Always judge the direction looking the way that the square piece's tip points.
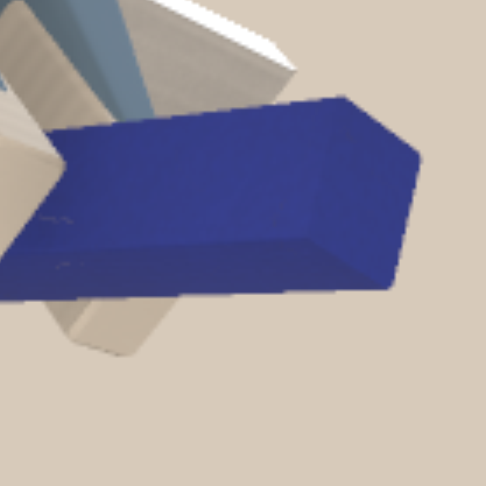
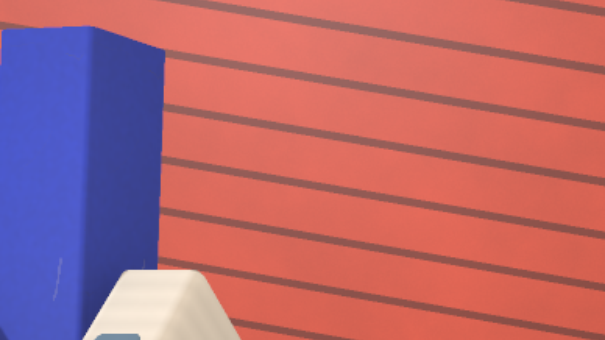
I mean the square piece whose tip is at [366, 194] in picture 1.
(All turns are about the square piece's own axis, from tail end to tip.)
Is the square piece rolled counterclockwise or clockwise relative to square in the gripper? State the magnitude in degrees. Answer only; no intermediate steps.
8 degrees counterclockwise
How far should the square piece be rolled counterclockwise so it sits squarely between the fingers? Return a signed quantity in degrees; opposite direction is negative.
-8
